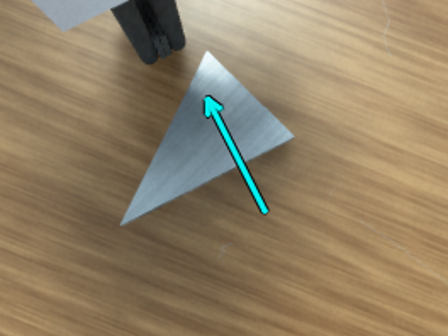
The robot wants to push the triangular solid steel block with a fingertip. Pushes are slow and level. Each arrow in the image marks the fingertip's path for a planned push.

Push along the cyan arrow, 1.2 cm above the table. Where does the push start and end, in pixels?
From [264, 211] to [207, 99]

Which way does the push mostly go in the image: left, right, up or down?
up

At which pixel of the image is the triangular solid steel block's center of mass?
[208, 139]

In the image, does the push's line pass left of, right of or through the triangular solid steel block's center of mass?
Right of it

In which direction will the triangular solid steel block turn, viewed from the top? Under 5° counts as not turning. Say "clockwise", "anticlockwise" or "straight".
anticlockwise
